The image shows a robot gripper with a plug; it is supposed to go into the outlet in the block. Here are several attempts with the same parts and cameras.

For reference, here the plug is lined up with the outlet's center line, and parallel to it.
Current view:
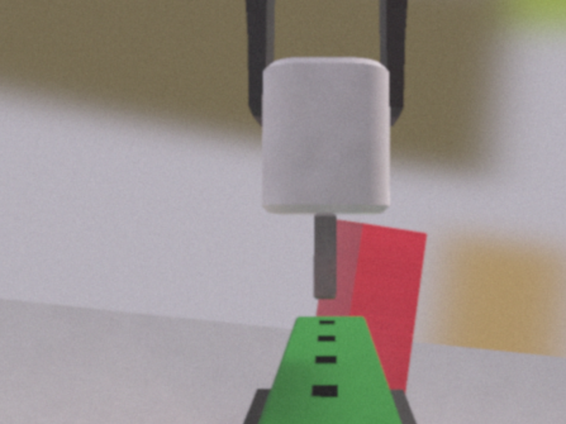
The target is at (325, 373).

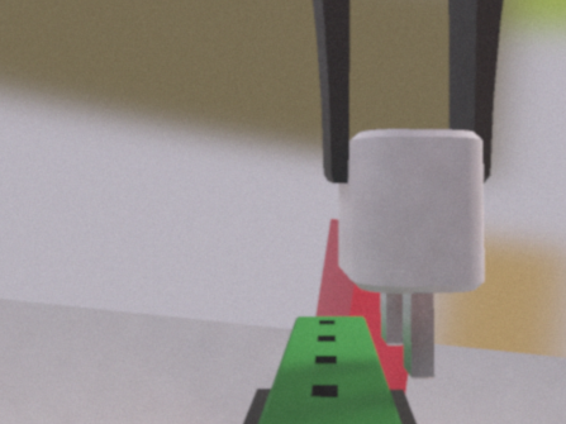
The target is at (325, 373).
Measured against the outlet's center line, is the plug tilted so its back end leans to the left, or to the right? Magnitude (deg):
0.1° right
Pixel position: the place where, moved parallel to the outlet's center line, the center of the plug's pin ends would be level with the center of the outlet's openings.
(404, 375)

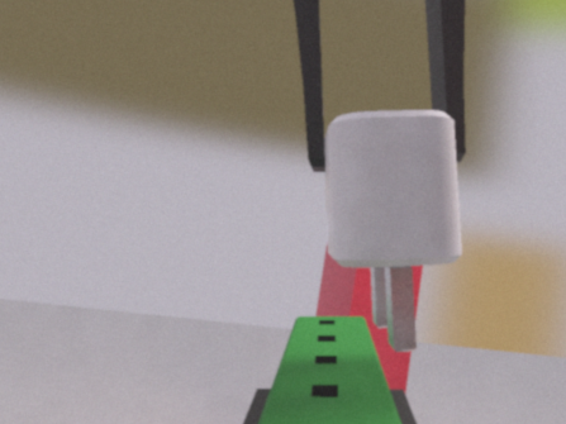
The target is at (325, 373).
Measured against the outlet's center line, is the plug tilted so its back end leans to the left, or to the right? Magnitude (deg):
2.3° left
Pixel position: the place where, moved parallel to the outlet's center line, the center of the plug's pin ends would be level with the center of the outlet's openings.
(392, 371)

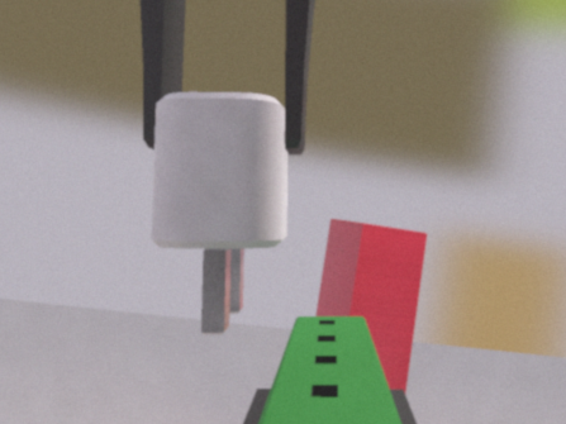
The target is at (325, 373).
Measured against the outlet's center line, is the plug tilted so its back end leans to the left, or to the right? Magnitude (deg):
0.0°
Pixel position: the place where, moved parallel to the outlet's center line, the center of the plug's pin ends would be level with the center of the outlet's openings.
(223, 372)

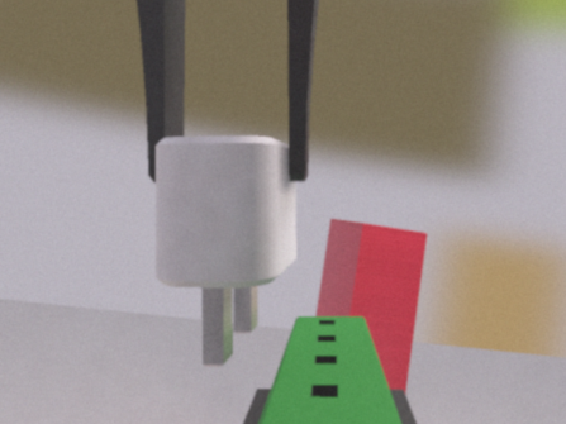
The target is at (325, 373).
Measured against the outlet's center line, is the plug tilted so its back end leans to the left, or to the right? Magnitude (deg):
1.0° left
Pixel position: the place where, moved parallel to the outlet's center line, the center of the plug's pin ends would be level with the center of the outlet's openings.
(232, 364)

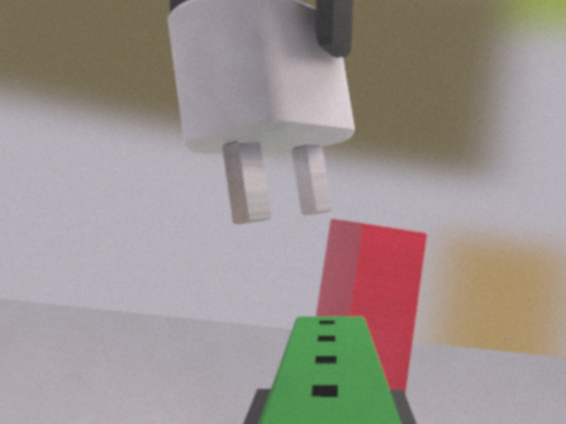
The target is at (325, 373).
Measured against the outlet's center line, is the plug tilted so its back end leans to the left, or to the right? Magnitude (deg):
9.3° left
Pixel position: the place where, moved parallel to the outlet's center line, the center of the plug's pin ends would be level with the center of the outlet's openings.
(286, 373)
